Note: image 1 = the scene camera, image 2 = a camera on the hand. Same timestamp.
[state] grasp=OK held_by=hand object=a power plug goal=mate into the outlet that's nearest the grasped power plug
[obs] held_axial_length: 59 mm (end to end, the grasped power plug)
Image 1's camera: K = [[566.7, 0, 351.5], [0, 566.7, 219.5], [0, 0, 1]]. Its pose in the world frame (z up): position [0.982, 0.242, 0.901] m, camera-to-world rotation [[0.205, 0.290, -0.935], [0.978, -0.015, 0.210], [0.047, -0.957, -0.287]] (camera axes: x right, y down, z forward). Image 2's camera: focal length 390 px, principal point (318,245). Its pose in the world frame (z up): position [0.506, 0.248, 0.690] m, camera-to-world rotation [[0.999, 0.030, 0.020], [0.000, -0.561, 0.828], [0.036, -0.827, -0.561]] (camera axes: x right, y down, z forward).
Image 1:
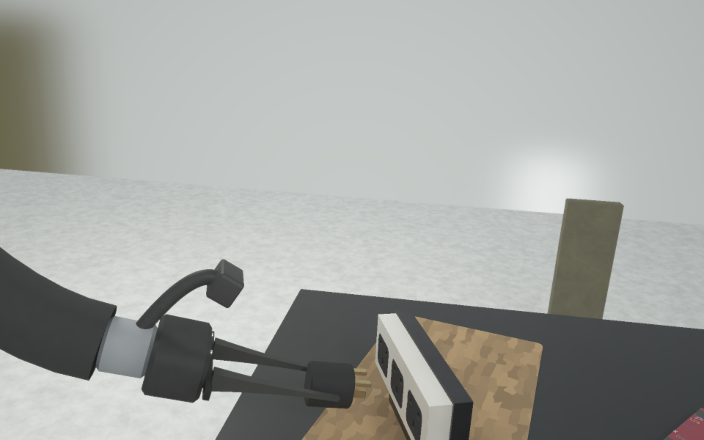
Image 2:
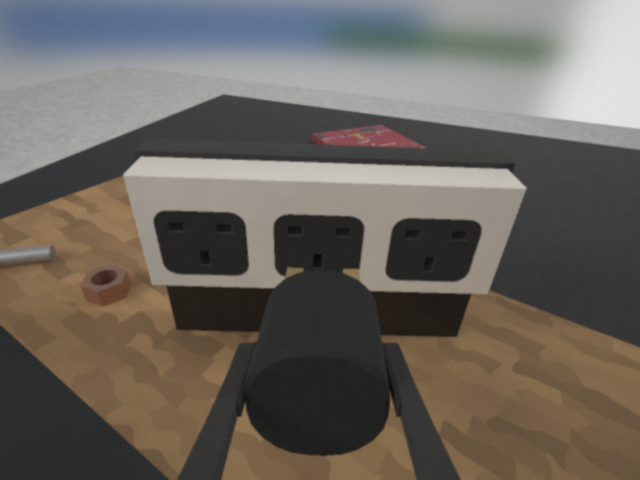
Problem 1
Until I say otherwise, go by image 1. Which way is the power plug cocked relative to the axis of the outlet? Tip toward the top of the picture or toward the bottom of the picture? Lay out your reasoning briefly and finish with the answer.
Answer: Tip at (366,386)
50 mm back along its center line: (316,383)
If it were straight, that would be at (316,390)
The difference has a component of 7.2 px toward the top of the picture
At about 1.08 px/mm, that's 7.2 / 1.08 = 6.7 mm
Its rear end leans asin(6.7 / 50) = 8° that way, so its tip points toward the bottom of the picture
So: Down
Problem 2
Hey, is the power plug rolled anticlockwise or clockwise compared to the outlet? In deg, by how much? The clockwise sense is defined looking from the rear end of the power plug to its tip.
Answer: Anticlockwise, 2°
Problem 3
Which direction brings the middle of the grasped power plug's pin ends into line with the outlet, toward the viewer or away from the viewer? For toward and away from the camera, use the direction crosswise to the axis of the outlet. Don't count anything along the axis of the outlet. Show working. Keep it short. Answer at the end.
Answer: Image 1: tip at (366,386), outlet at (396,383)
Image 2: tip at (322,292), outlet at (318,248)
Let g be the gap along the axis, d the offset away from image 1's camera, and s the offset downward in image 1
s ≈ 1.1 mm
In image 1 it looks 29.8 mm out along the axis: 0.96 g + 0.27 d = 29.8
In image 2 it looks 2.0 mm across the axis (right is positive): -0.85 d + 0.53 s = 2.0
Solving: g = 31.5 mm, d = -1.7 mm
So: Away
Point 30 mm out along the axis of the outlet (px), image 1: (367,385)
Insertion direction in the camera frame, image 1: [0.98, -0.02, 0.21]
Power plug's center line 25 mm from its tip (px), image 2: (320,331)
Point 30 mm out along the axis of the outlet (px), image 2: (318,289)
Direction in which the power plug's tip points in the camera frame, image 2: [0.04, -0.45, 0.89]
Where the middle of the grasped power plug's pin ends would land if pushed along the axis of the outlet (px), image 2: (322,248)
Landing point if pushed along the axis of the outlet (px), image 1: (397,384)
